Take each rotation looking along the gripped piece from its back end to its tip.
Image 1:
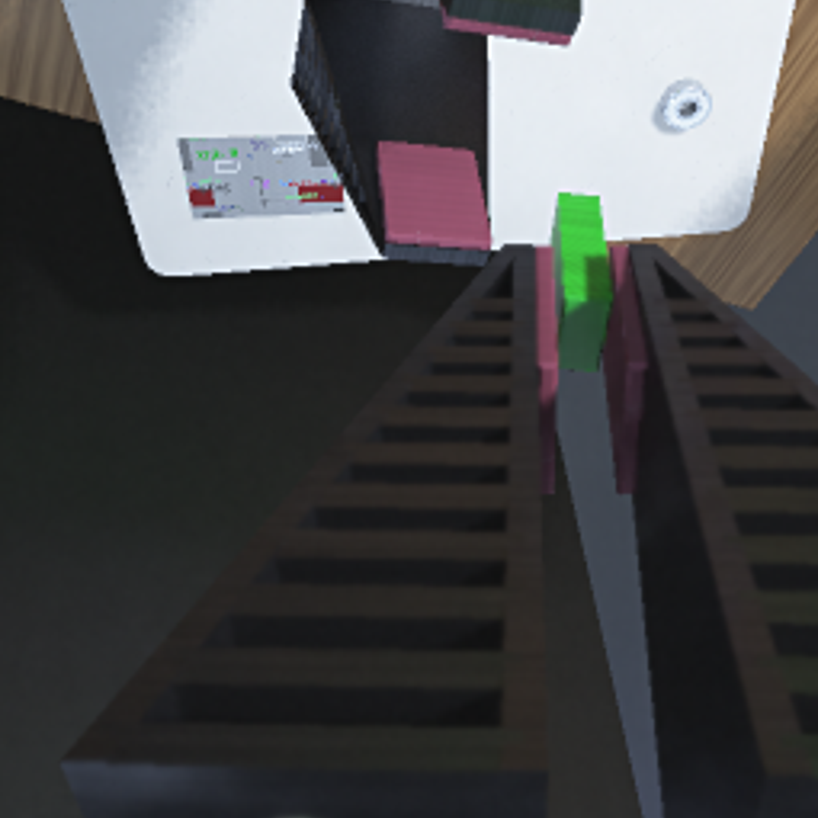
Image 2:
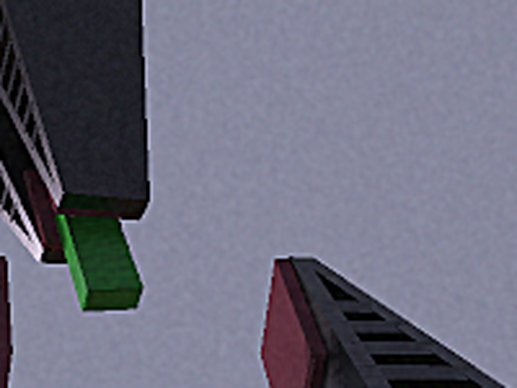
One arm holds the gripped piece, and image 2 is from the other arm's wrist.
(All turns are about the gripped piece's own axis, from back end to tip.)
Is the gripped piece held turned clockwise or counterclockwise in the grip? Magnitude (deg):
clockwise, 7°
